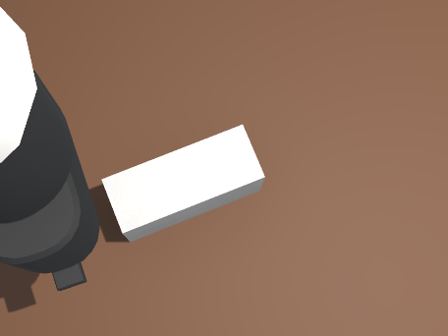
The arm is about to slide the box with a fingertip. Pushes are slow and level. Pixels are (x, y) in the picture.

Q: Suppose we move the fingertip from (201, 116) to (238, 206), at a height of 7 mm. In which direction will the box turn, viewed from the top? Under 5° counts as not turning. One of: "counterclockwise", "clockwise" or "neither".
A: clockwise

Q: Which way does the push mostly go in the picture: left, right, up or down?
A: down
